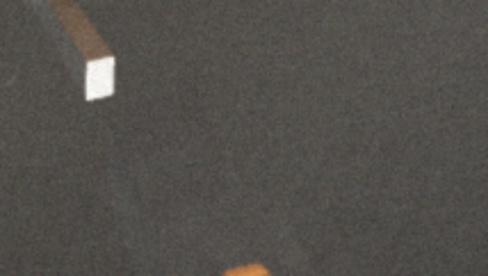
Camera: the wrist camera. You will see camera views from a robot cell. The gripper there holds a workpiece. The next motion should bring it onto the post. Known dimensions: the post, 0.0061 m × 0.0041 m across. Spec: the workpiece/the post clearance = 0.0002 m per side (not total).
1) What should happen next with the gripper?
Tilt the workpiece's tail end 5.9 deg toward the top of the picture, pivoting on its leading end. Twist it 4.6 deg clockwise, as seen from its tail end. Shift the workpiece 2 mm toward the bottom of the picture. Then slide it straight on.
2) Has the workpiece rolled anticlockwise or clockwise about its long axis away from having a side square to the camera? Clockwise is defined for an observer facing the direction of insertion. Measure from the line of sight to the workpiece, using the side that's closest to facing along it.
clockwise
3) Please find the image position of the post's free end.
[100, 78]
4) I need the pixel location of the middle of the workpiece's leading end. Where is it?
[150, 144]
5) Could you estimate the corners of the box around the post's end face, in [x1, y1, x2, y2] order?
[86, 56, 113, 100]
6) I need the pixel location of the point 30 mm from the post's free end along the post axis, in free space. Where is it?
[157, 168]
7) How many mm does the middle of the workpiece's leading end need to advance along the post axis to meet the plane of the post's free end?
26 mm
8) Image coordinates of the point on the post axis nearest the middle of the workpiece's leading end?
[149, 155]
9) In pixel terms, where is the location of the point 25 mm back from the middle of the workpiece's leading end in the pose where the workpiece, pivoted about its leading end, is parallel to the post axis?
[215, 243]
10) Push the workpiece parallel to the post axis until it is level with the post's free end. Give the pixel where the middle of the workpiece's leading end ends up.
[100, 68]
